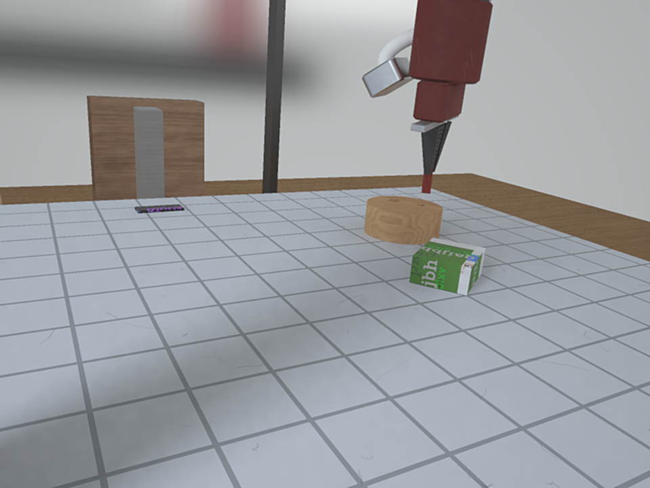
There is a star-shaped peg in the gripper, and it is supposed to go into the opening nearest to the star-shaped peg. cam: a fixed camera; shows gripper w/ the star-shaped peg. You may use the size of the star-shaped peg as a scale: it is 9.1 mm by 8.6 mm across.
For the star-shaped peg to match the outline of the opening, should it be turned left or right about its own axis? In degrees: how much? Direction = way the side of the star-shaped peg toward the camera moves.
Unclear from this view: probably between 13 degrees left and 38 degrees right. A closer look or another angle would help.
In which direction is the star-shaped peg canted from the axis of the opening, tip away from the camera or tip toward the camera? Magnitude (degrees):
11 degrees toward
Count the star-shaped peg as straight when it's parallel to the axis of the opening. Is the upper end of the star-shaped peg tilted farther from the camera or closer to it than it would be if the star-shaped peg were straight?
farther
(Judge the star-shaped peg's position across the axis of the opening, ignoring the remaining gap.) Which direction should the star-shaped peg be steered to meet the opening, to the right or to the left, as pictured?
It should be steered to the left.
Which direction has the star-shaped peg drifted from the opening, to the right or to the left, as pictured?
It has drifted to the right.
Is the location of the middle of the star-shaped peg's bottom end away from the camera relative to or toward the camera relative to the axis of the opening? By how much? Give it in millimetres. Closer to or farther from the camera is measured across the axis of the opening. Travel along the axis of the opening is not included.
Unclear from this view: probably between 6.0 mm toward and 14.0 mm away. A closer look or another angle would help.
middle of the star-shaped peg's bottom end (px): (425, 193)
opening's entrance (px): (421, 205)
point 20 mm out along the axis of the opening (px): (423, 185)
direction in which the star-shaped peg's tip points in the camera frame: [-0.10, 0.99, 0.12]
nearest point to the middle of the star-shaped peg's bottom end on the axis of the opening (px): (422, 193)
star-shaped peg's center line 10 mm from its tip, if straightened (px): (427, 183)
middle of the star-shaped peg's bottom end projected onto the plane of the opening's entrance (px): (424, 205)
